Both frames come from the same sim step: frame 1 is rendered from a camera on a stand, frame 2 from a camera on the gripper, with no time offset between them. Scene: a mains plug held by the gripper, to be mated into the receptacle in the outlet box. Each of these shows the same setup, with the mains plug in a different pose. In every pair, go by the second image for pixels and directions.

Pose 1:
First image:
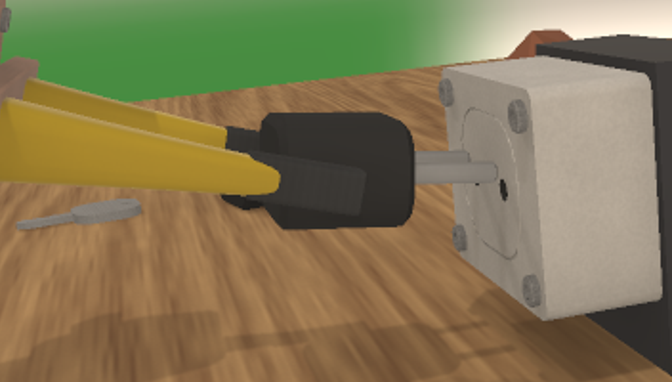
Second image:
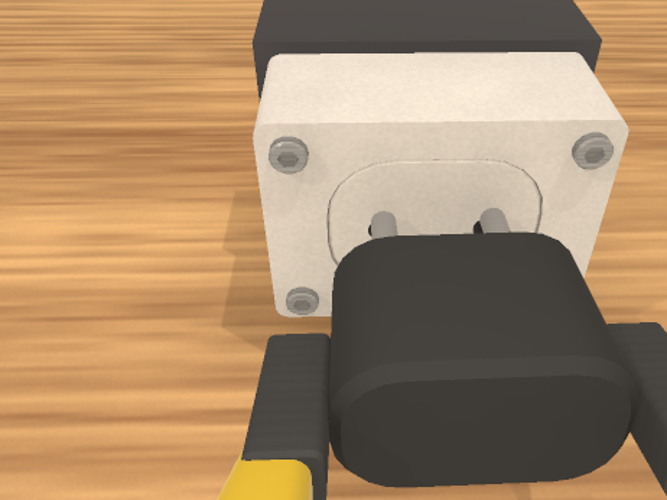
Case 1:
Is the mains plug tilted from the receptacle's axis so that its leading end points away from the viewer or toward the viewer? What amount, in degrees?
Away, 7°
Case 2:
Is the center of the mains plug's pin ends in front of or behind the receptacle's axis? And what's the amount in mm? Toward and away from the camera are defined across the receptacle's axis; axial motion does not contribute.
In front, 3.8 mm

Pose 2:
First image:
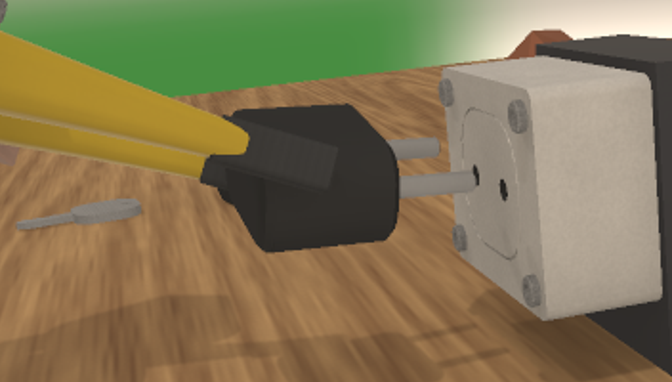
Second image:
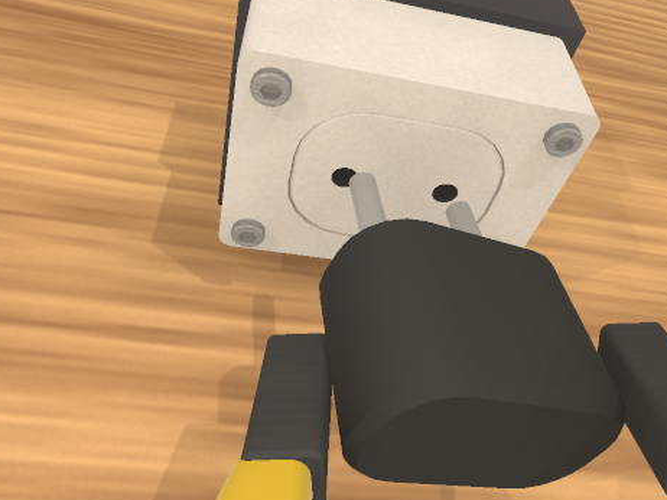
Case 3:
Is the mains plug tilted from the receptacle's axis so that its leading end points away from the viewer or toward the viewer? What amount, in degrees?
Away, 2°
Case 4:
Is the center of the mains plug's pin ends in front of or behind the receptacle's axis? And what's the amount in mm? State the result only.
In front, 4.7 mm

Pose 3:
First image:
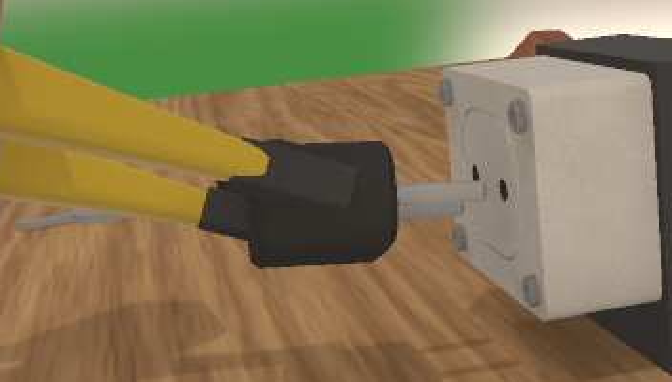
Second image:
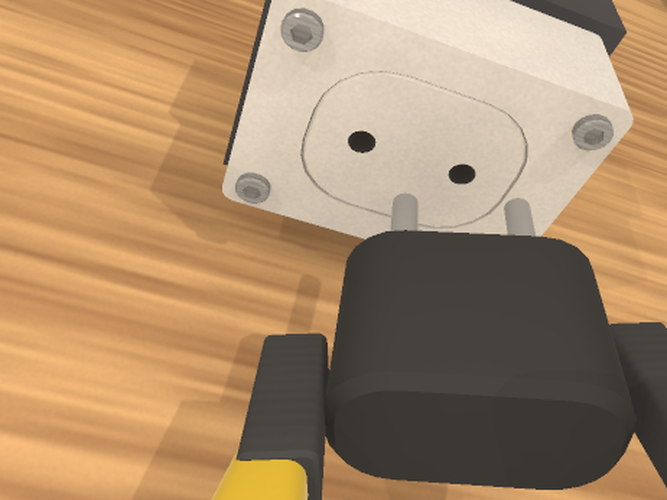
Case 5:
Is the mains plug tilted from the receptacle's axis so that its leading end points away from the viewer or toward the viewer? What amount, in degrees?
Away, 6°
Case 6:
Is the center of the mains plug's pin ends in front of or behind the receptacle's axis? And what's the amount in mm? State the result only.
Behind, 4.7 mm

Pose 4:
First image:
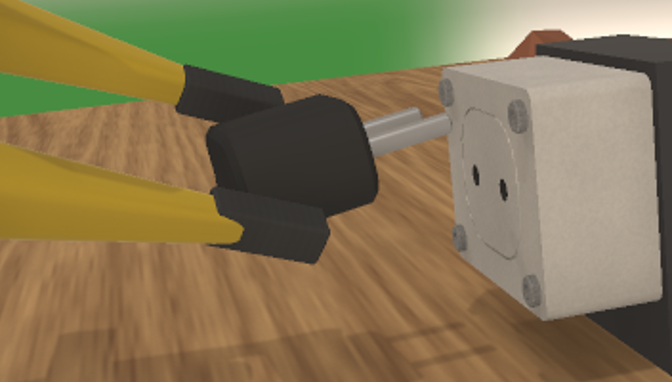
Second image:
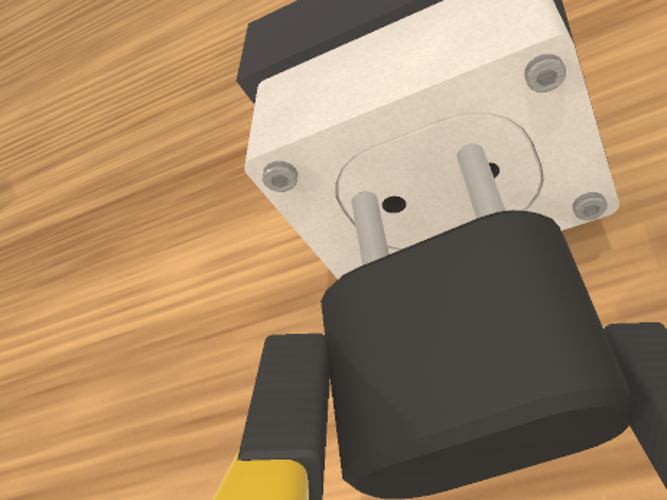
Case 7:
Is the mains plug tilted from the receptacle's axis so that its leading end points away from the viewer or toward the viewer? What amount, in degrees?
Toward, 7°
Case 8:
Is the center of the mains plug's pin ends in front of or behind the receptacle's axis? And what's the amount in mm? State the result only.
In front, 14.7 mm

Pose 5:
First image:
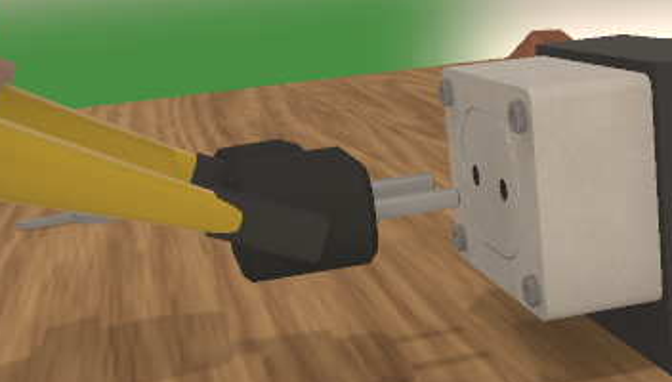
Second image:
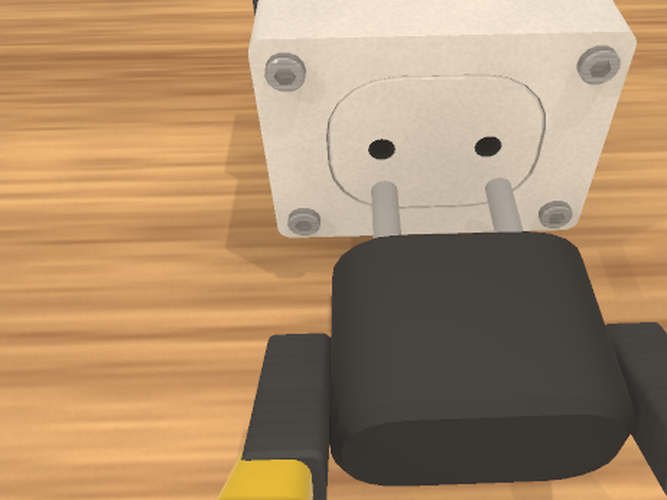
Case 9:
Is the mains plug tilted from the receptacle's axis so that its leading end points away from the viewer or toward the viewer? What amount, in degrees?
0°
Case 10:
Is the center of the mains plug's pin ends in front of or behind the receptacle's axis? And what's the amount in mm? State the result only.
0.0 mm

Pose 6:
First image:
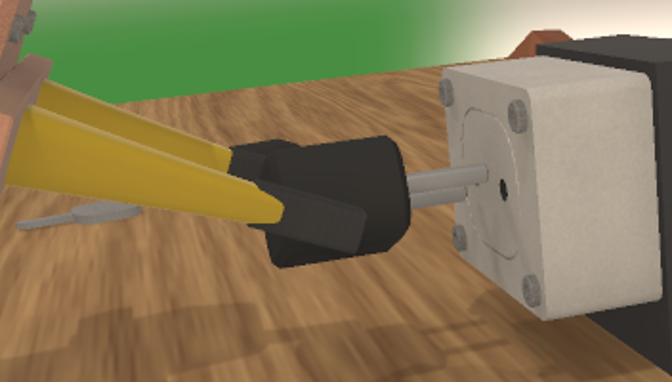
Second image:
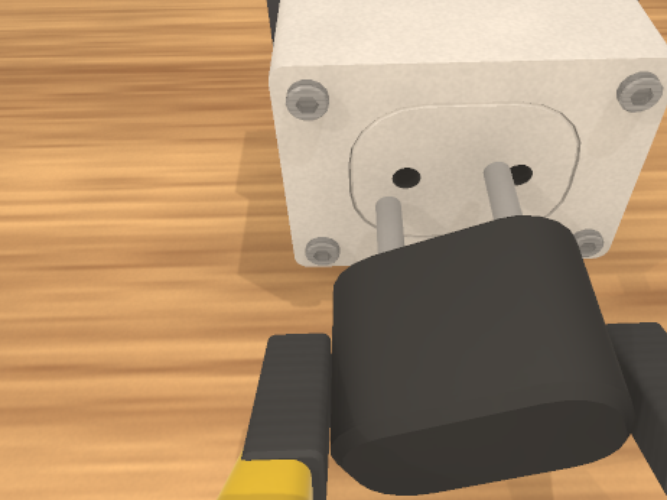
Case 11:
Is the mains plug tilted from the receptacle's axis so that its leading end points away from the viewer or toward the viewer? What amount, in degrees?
0°
